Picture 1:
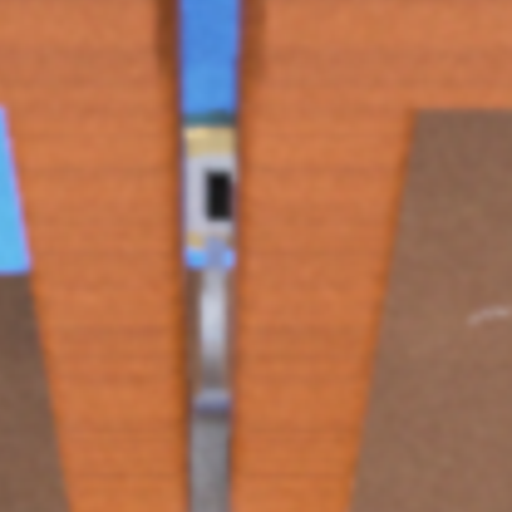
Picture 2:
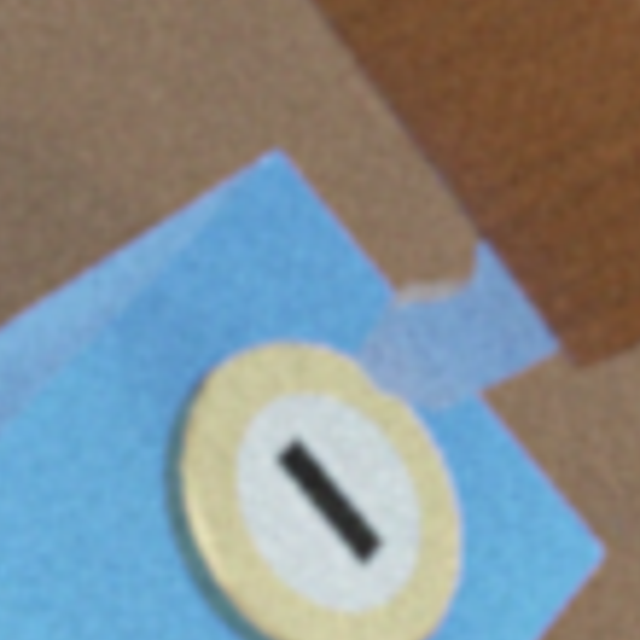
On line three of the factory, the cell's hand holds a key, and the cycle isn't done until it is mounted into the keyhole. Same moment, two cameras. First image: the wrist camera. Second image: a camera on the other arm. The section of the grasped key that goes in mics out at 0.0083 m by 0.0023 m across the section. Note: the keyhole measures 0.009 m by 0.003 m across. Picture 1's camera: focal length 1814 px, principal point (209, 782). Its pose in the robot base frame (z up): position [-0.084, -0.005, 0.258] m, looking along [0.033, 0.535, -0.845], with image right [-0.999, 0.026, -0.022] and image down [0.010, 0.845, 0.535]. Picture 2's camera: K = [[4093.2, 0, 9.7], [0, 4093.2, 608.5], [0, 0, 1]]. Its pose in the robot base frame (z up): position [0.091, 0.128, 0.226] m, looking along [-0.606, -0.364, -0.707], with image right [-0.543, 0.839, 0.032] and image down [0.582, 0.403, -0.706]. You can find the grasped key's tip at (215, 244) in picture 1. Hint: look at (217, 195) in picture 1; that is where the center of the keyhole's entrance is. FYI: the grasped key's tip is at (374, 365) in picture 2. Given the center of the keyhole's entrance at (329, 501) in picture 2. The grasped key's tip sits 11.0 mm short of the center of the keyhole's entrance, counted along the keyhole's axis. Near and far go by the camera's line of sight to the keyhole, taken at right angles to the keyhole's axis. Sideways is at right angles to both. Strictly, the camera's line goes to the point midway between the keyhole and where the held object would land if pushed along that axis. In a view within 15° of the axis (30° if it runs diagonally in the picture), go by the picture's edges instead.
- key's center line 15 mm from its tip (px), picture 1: (212, 366)
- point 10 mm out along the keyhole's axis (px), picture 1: (217, 271)
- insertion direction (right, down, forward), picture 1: [0.00, -0.94, 0.33]
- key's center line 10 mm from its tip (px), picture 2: (479, 307)
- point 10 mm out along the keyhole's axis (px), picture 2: (429, 448)
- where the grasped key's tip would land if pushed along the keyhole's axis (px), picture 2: (266, 426)
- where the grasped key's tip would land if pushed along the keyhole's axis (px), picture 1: (215, 159)
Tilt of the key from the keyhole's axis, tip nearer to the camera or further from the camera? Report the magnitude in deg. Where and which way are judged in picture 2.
1° further
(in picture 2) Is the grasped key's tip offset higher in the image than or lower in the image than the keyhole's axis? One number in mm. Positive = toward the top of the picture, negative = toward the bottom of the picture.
6.0
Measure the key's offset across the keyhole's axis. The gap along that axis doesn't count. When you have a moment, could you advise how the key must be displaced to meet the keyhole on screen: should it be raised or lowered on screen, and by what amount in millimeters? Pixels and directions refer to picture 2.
Lowered, 6.0 mm
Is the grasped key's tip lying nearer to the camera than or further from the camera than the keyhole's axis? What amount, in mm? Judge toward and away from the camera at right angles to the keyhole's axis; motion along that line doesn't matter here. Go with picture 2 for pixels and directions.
1.7 mm nearer
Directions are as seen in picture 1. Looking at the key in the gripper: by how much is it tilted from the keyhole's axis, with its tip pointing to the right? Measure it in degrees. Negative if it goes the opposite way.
1
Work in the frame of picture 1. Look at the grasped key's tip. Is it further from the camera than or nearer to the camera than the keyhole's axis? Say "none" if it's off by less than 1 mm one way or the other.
nearer
